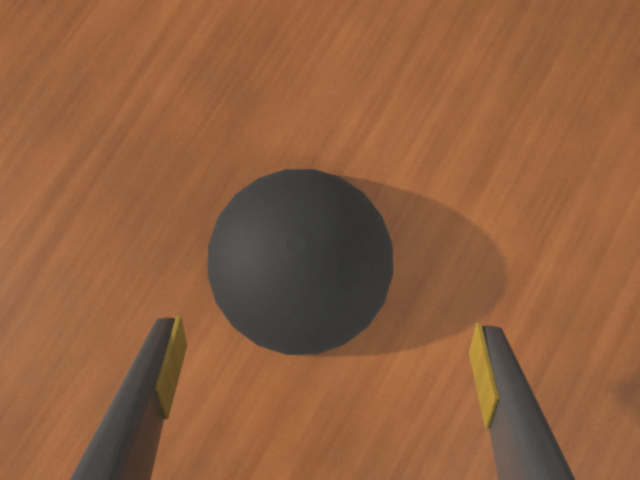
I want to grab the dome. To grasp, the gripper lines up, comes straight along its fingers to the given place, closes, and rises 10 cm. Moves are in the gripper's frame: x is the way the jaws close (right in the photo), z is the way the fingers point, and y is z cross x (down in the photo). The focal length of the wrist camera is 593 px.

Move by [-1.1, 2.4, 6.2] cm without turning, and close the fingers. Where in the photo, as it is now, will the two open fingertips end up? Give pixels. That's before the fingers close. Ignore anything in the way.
[198, 244] and [397, 248]

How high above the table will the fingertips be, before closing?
1.4 cm

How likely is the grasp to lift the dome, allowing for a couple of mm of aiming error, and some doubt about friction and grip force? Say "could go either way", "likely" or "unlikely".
likely

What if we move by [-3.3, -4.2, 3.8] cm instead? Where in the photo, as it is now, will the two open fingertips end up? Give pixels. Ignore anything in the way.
[61, 98] and [342, 103]

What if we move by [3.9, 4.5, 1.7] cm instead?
[339, 389] and [563, 395]
